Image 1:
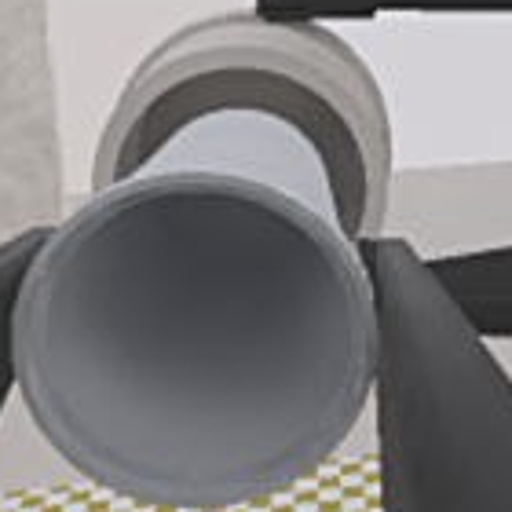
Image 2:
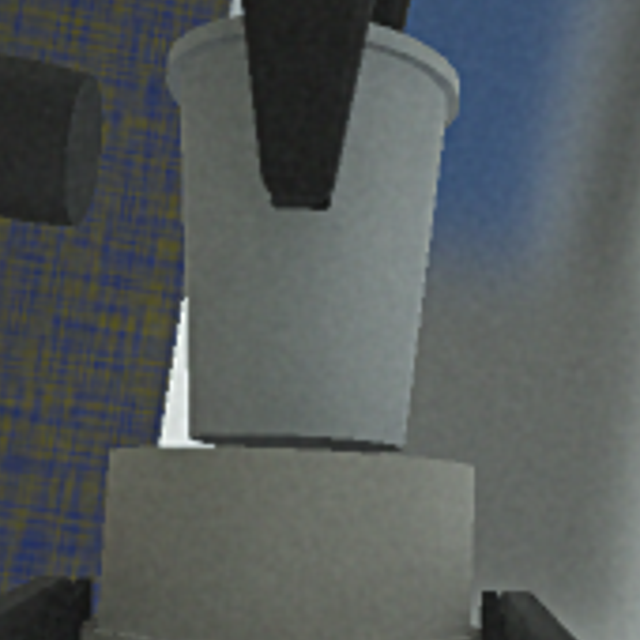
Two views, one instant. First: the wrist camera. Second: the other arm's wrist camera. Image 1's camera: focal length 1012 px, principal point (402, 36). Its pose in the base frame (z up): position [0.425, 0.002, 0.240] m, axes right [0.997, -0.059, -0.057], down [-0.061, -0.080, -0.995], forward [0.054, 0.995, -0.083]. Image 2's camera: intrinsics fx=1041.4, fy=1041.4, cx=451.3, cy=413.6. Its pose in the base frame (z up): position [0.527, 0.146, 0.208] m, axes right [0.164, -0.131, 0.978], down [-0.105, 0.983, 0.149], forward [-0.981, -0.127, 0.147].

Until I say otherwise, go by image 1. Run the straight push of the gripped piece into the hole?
Yes. It's lined up and straight, so slide it straight in.
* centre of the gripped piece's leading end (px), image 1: (239, 195)
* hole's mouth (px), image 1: (241, 190)
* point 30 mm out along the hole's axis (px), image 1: (215, 282)
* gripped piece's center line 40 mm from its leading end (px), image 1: (200, 334)
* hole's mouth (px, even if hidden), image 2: (296, 461)
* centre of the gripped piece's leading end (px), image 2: (297, 444)
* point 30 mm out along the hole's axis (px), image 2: (310, 202)
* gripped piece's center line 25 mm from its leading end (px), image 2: (308, 227)
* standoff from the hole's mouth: 0.19 cm
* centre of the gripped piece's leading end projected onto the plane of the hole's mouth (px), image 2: (296, 461)
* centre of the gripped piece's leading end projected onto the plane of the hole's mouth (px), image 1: (241, 190)
